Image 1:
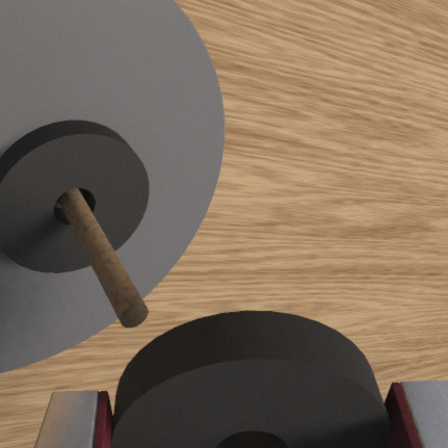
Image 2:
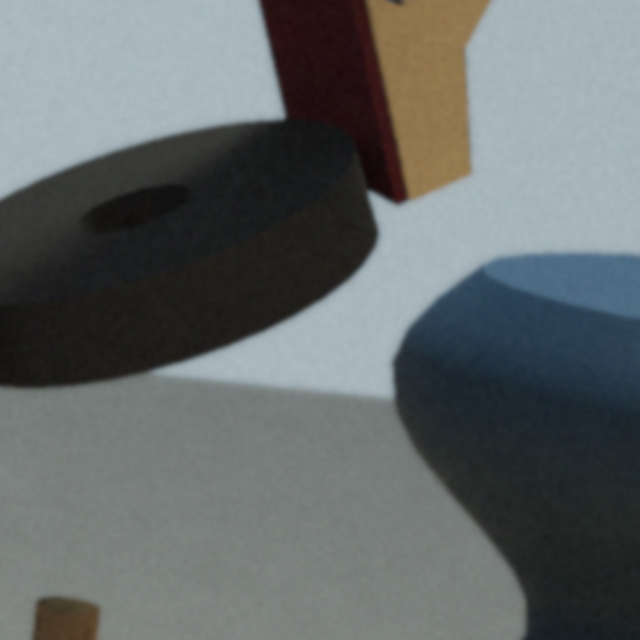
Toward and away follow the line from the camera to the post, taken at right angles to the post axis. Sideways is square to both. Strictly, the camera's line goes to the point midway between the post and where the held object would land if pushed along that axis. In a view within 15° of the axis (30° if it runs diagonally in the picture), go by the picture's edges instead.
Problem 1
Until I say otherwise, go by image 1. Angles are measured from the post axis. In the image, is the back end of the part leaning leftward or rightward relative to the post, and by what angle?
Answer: Leftward, 24.1°
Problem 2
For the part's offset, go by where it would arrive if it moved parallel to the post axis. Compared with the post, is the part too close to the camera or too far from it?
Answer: Too close
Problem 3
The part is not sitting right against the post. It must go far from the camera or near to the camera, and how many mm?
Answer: Far from the camera, by 2 mm.
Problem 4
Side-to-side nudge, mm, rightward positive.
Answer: -9 mm
